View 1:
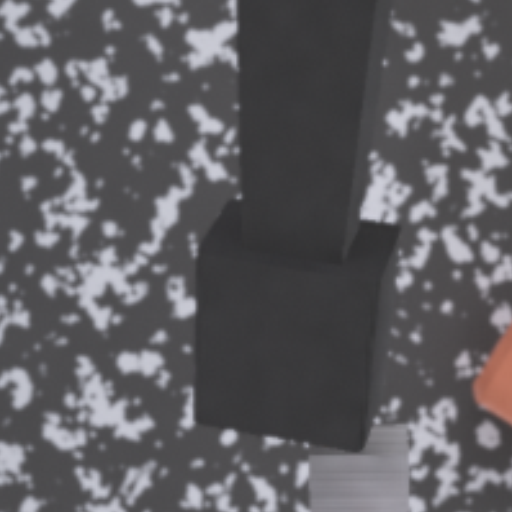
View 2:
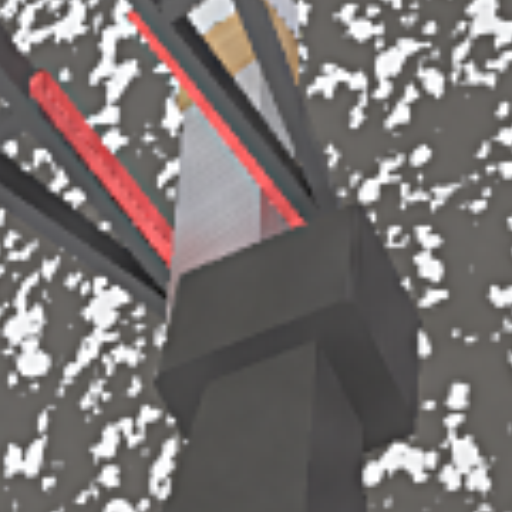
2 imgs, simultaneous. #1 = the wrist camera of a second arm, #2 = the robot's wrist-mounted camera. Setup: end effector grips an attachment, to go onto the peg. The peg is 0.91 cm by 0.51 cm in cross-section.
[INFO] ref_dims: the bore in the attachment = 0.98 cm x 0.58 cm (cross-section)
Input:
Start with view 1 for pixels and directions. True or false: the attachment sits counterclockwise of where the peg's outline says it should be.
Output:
False.

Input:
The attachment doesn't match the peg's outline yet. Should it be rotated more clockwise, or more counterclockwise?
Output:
It should be rotated more counterclockwise.

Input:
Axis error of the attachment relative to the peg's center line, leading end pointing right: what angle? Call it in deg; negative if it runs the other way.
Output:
-5

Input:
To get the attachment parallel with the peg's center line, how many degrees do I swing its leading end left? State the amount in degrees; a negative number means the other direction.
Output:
-5

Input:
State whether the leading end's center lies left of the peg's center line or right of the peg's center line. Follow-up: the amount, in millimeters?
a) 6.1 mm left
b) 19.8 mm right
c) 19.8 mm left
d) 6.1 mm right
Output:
a

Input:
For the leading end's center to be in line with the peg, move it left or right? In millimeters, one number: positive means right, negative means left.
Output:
6.1

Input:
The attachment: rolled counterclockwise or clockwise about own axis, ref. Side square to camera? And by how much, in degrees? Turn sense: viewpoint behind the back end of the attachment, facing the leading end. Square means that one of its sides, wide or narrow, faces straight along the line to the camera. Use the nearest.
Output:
11° clockwise

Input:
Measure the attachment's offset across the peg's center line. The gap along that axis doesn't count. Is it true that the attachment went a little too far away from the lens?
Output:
Yes

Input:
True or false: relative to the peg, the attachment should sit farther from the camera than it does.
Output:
False
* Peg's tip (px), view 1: [358, 439]
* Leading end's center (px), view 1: [290, 407]
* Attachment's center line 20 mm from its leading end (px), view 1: [304, 201]
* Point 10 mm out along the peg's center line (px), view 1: [357, 343]
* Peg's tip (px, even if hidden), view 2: [231, 323]
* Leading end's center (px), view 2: [300, 300]
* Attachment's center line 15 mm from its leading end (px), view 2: [286, 393]
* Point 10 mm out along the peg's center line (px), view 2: [230, 377]
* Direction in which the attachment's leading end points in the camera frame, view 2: [0.08, -0.48, 0.87]
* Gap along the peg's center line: 3.2 mm
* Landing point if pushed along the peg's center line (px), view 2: [299, 284]
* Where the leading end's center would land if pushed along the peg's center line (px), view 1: [291, 437]

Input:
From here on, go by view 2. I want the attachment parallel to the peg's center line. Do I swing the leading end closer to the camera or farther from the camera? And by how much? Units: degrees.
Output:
3° farther

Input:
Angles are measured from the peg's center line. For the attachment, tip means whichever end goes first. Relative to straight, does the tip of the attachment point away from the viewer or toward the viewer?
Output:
toward

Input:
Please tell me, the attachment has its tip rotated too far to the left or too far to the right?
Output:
Too far to the right.

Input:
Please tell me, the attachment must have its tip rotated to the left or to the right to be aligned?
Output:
To the left.

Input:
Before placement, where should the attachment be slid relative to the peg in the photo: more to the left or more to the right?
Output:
It should be slid more to the left.

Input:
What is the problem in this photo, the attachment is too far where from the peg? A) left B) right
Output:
B
